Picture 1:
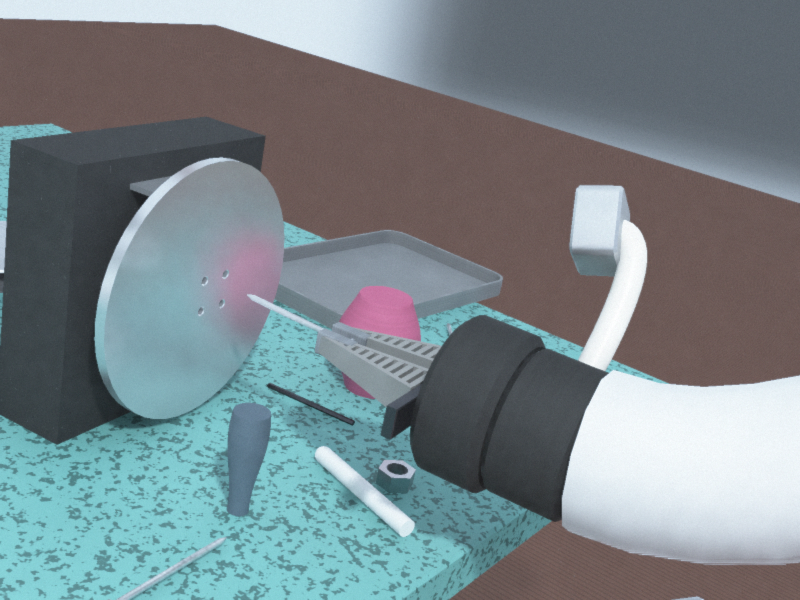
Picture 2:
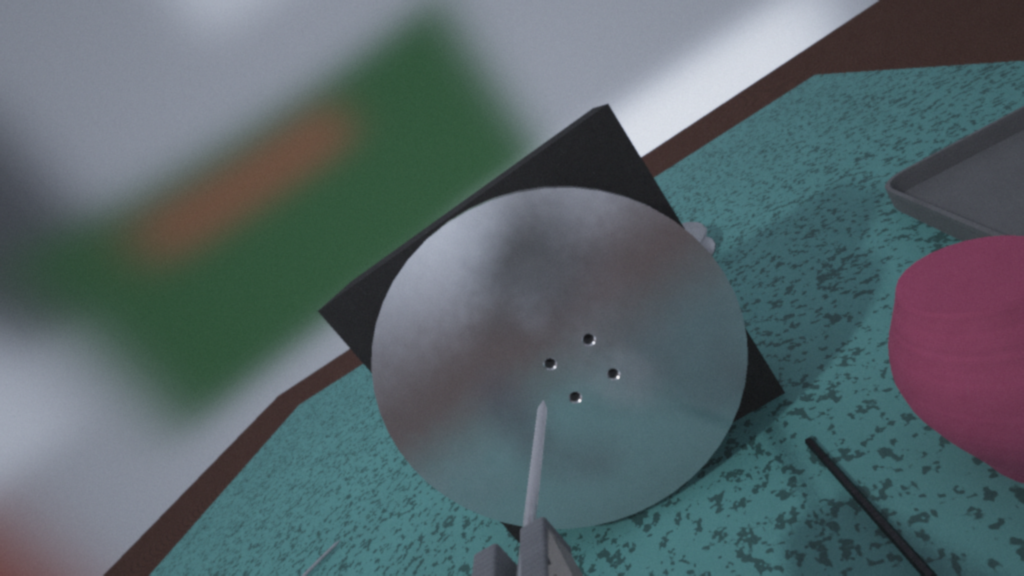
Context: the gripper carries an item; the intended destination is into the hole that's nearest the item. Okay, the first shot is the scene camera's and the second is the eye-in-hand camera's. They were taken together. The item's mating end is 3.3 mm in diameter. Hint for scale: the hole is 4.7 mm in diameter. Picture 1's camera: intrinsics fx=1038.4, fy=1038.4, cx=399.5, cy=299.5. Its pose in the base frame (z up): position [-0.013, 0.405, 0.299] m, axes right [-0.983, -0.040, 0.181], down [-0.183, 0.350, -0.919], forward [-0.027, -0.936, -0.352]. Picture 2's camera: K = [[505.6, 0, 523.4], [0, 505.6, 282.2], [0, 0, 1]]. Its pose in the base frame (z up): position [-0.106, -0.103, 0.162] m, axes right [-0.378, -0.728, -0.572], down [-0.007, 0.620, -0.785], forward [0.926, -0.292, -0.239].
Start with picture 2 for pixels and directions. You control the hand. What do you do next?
Swing the item's rear end 6 deg to the right and 3 deg toward the viewer, pivoting on its tip. Shift the item 3.8 mm to the right and 1.6 mm away from the viewer. Then guide it straight in.
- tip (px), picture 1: x=247, y=294
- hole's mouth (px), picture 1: x=204, y=281
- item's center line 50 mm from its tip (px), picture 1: x=313, y=327
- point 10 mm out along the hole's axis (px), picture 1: x=218, y=286
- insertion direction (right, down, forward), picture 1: [-0.85, -0.32, 0.41]
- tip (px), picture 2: x=543, y=401
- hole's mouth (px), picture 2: x=550, y=363
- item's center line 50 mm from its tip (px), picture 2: x=530, y=511
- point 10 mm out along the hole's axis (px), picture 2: x=551, y=375
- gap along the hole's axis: 31.9 mm
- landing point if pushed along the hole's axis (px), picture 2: x=540, y=361
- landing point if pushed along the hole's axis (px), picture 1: x=202, y=276
